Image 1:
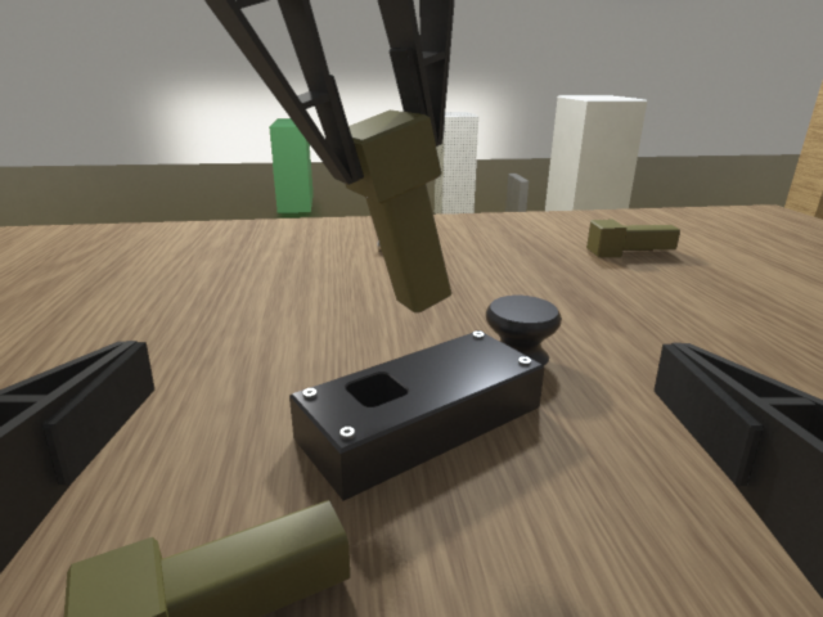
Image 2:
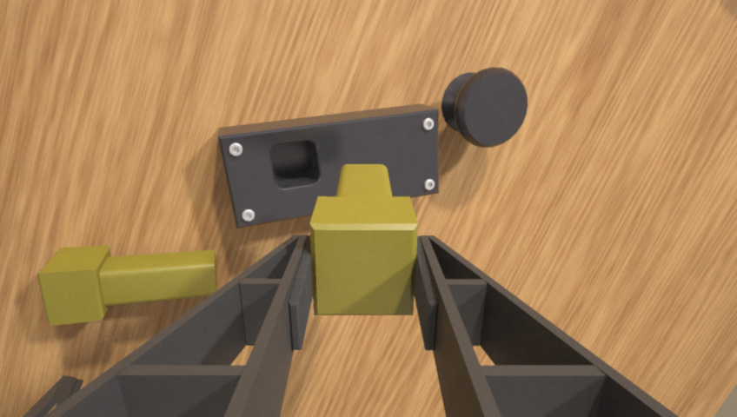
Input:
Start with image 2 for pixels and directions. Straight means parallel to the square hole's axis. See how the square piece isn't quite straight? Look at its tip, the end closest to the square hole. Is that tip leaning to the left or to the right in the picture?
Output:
Right
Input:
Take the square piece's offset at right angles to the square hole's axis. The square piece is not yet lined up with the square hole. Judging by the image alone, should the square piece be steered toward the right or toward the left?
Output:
Toward the left
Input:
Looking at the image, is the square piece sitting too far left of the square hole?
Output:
No
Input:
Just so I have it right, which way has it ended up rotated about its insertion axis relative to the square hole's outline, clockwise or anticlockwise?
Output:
Clockwise
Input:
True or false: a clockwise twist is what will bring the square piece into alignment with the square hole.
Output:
False
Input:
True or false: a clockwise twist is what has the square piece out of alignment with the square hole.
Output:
True
